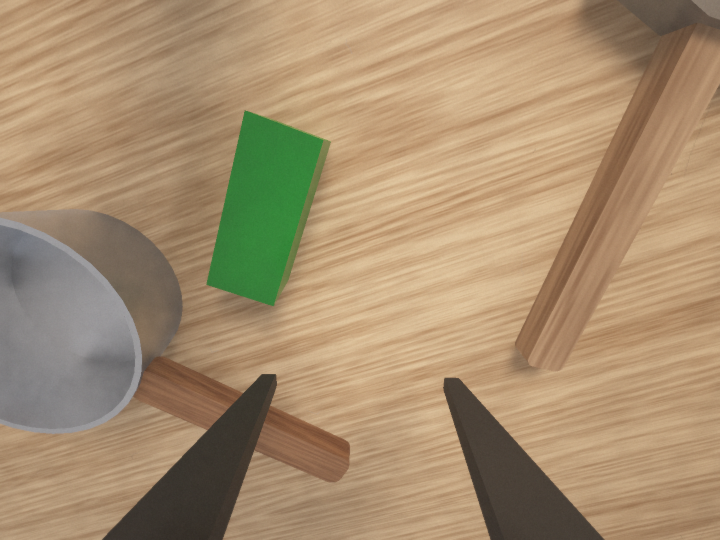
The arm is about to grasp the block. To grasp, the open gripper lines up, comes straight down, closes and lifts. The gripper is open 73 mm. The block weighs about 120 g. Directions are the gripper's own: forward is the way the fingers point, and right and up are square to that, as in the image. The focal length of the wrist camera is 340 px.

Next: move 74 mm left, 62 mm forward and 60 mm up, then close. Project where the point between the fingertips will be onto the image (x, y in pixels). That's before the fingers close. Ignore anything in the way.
[228, 215]

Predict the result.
A finger hits the block on the way in.
